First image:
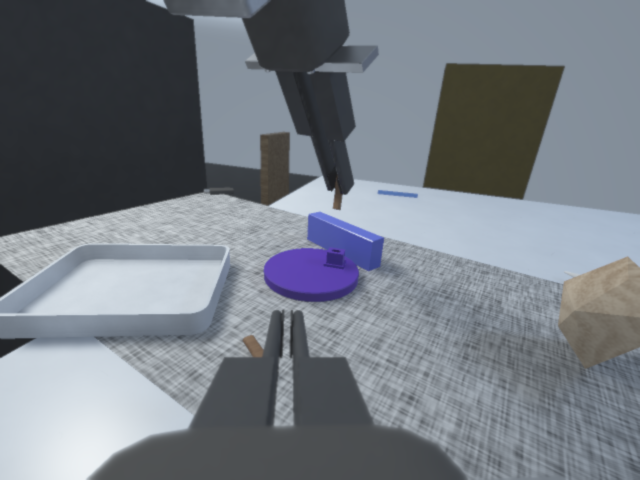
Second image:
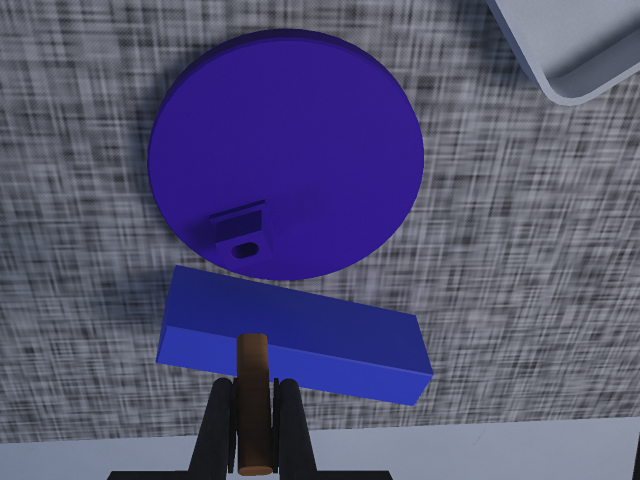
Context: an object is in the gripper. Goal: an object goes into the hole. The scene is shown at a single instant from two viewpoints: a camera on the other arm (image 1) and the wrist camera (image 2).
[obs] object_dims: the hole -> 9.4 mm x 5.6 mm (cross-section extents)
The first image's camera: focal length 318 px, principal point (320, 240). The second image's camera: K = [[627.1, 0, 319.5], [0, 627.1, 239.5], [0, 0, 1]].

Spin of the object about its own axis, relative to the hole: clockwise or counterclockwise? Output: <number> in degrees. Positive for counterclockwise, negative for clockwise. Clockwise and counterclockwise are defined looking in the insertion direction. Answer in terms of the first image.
-21
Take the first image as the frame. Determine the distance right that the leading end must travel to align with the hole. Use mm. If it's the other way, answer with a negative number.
3
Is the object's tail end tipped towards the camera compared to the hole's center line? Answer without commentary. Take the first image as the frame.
No
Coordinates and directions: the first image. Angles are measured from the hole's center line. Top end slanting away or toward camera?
away
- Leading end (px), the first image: (336, 209)
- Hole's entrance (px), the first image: (336, 250)
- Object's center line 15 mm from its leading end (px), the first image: (338, 193)
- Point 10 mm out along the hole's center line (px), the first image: (337, 241)
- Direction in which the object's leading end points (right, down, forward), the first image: [-0.11, 0.96, 0.26]
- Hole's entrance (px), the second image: (244, 250)
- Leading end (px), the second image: (251, 338)
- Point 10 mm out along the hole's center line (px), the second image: (244, 269)
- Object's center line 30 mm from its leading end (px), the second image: (254, 437)
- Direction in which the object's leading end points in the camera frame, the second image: [-0.10, -0.69, 0.71]
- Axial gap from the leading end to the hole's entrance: 42 mm
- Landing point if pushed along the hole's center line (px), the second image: (252, 246)
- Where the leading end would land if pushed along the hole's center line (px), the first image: (333, 250)
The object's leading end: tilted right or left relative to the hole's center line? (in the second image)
Left
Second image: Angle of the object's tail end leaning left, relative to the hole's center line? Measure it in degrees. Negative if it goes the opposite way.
-2
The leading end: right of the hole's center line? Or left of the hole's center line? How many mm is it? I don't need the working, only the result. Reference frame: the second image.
Right, 2 mm
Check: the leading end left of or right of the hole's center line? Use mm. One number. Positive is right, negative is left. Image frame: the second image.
2
